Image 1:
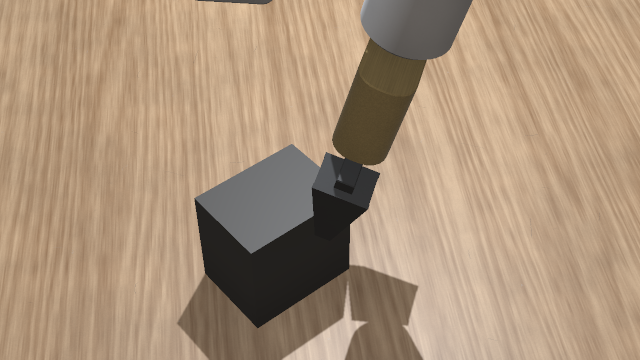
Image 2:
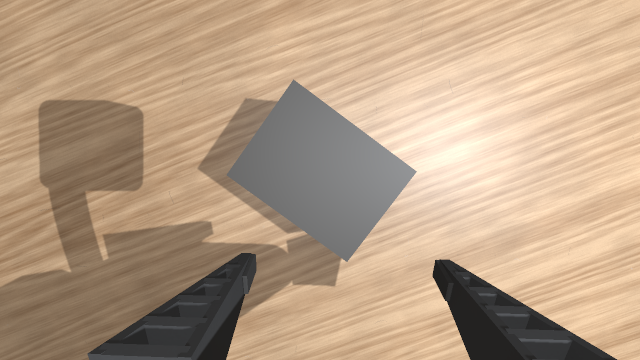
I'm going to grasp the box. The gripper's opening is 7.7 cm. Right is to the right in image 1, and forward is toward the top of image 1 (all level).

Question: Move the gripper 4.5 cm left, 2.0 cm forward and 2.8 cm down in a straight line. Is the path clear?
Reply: No.
